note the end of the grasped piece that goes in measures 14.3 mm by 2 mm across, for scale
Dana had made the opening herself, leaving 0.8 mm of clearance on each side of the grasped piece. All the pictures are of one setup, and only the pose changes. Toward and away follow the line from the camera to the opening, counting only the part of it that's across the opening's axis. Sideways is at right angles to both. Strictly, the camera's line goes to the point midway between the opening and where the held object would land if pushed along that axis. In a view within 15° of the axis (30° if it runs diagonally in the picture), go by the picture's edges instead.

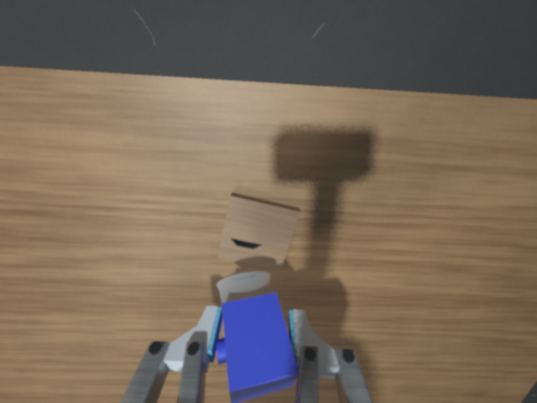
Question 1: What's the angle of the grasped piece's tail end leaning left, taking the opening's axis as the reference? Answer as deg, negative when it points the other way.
-15

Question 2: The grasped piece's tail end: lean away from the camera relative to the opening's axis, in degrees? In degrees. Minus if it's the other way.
16

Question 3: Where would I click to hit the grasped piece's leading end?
[243, 271]

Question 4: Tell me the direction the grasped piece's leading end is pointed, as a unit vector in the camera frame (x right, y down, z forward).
[-0.24, -0.61, 0.76]

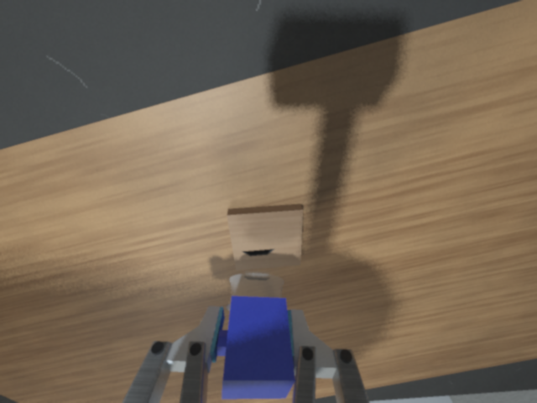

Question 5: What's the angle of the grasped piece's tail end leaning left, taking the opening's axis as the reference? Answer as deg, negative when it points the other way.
1

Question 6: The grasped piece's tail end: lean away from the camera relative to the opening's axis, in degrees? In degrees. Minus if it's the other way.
4

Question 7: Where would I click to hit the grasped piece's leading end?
[257, 272]

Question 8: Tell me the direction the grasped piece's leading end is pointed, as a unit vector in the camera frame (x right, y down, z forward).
[-0.04, -0.57, 0.82]

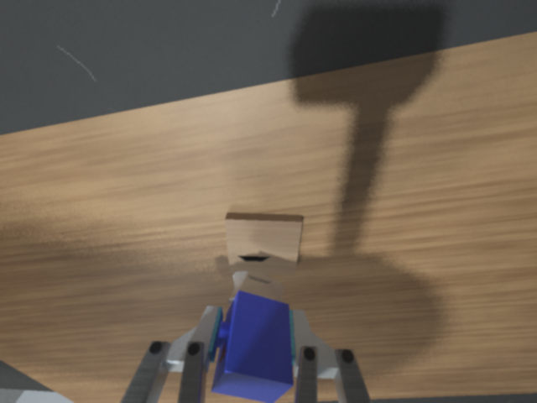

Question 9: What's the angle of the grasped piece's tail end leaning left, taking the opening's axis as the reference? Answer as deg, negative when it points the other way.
0

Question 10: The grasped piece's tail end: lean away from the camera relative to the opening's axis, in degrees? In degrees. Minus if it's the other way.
-1

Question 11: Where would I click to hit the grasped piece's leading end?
[259, 274]

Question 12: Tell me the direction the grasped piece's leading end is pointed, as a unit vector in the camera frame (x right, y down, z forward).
[0.03, -0.52, 0.86]

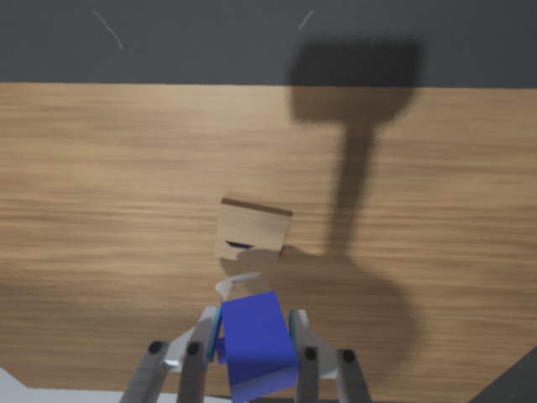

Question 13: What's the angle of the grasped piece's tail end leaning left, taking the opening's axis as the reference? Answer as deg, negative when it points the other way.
-17

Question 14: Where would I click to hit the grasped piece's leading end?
[241, 274]

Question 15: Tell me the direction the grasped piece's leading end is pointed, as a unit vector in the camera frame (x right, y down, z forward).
[-0.27, -0.52, 0.81]

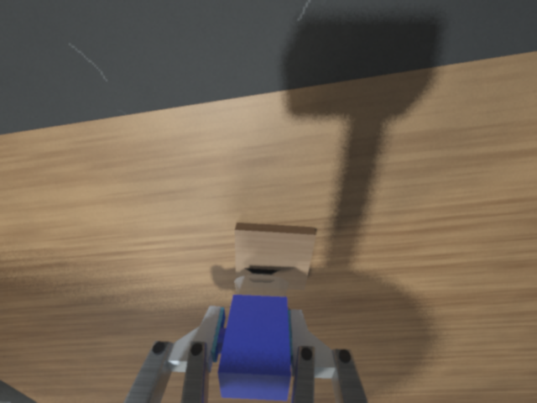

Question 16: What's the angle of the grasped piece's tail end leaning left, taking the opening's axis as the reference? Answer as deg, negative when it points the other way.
0

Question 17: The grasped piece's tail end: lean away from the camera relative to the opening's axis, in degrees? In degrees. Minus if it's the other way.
-1

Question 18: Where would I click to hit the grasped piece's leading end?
[262, 275]

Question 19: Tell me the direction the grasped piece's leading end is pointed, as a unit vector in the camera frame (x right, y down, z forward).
[0.03, -0.48, 0.88]

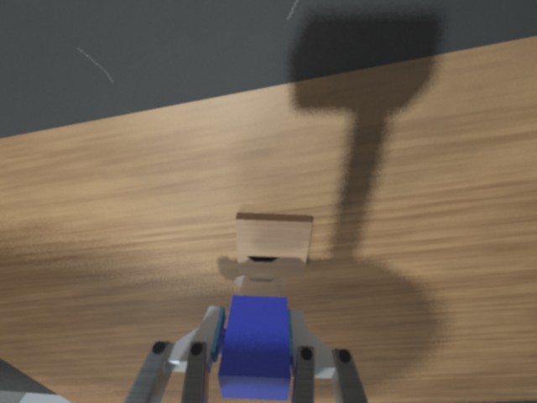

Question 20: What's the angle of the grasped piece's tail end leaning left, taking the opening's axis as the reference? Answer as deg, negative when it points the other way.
0

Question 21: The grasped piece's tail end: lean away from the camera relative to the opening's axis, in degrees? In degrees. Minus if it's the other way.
0

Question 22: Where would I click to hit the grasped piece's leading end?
[261, 274]

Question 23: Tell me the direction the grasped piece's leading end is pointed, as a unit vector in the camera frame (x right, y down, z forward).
[0.03, -0.52, 0.86]

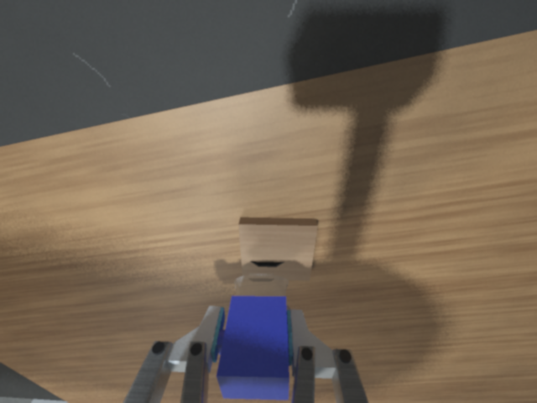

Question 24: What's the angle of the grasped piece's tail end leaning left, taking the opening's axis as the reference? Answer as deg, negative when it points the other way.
0

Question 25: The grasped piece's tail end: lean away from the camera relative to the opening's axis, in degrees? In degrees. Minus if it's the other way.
0

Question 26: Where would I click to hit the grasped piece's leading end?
[261, 274]

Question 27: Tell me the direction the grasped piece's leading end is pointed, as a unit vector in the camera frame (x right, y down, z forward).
[0.03, -0.52, 0.86]

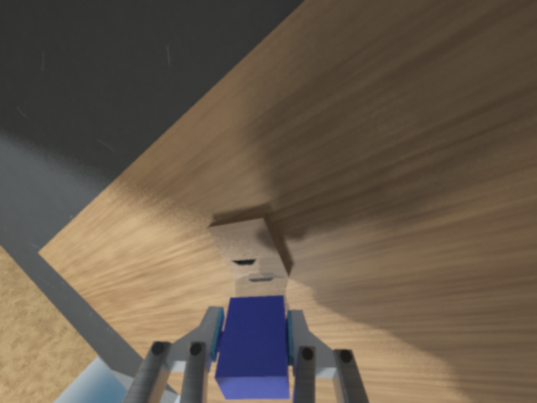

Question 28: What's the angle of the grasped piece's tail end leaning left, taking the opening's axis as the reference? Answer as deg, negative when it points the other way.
-18

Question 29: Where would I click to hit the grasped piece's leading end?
[261, 274]

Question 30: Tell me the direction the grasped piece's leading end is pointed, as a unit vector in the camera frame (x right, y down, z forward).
[0.03, -0.52, 0.86]
